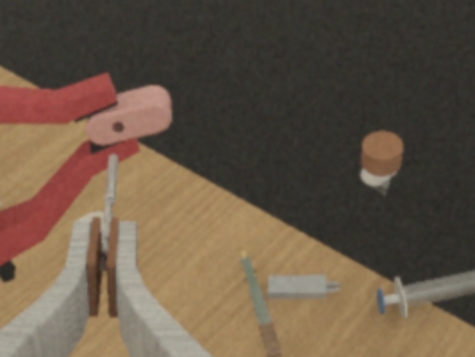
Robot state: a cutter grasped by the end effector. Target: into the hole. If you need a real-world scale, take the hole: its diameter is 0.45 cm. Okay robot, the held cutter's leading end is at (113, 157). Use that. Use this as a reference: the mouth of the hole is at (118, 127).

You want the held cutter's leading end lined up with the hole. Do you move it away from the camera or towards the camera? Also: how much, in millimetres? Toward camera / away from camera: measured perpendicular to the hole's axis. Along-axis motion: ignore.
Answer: Away, 1.2 mm

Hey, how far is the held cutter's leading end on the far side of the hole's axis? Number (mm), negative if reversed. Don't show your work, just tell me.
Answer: -1.2

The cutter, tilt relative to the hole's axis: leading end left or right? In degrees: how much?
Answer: Left, 1°

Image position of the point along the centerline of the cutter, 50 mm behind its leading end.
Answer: (106, 251)

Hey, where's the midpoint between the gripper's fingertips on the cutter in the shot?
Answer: (106, 242)

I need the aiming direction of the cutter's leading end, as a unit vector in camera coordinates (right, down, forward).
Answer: [0.01, -0.44, 0.90]

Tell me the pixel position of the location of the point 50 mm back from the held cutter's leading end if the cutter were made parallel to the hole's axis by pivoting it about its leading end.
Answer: (102, 254)

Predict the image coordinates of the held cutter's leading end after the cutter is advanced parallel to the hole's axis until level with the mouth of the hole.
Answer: (117, 124)

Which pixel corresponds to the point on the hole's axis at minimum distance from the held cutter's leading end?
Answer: (114, 161)
